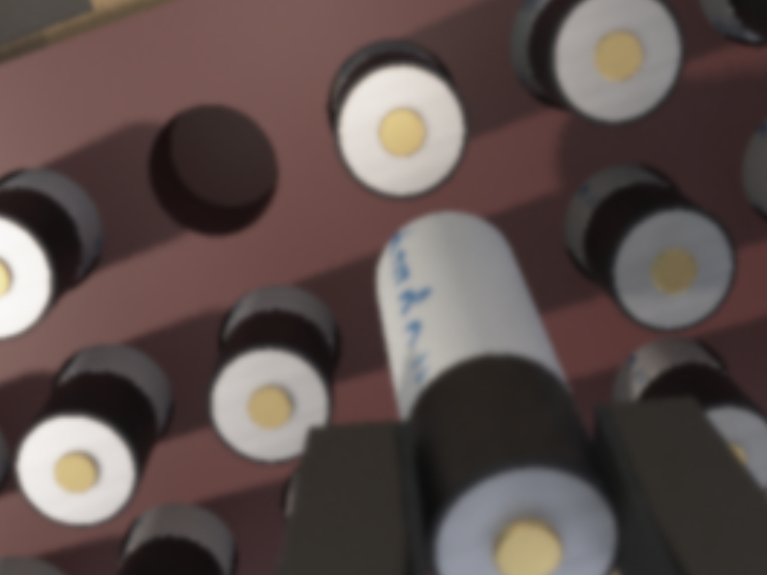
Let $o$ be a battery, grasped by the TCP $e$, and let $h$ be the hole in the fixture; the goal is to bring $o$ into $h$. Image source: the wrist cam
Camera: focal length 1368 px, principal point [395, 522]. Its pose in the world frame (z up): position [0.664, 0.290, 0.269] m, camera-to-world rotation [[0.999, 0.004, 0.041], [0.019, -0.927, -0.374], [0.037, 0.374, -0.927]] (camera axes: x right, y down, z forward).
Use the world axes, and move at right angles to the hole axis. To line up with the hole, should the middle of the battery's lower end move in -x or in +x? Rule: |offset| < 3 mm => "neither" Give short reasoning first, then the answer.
Move right ≈ -34.0 mm, along [1.00, 0.02, 0.00]
Move down in the image ≈ -7.8 mm, along [0.02, -1.00, 0.00]
x: -34.0 × 1.0 + -7.8 × 0.02 = -34.2 mm
Answer: -x
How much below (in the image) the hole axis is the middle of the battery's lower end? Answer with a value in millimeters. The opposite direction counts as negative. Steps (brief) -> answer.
Tip at [446, 278], hole at [213, 171]
Gap along the axis ≈ 45.7 mm
Pushed straight in, it lands at [426, 219]
Its miss has a component of 49.2 px down in the image
Scale that way ≈ 6.33 px/mm
Offset = 49.2 / 6.33 = 7.8 mm
Answer: 7.8
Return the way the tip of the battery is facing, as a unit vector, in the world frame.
[-0.05, 0.17, -0.98]
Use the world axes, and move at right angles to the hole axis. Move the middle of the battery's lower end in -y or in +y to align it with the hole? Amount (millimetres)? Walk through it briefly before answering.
Move right ≈ -34.0 mm, along [1.00, 0.02, 0.00]
Move down in the image ≈ -7.8 mm, along [0.02, -1.00, 0.00]
y: -34.0 × 0.02 + -7.8 × -1.0 = 7.1 mm
Answer: 7.1 mm +y
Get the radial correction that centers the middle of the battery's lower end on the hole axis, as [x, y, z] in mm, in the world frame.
[-34.1, 7.1, 0.0]
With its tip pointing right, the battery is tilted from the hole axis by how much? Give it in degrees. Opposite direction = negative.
-3
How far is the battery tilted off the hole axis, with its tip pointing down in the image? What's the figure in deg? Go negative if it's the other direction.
-10
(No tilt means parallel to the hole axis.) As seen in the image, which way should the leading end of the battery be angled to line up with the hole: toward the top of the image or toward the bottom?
bottom
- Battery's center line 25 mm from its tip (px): [470, 359]
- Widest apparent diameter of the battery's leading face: 140 px
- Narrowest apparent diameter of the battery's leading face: 129 px
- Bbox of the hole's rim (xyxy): [148, 104, 278, 236]
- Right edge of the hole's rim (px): [278, 171]
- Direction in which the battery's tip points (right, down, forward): [-0.08, -0.53, 0.85]
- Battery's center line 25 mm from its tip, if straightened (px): [461, 324]
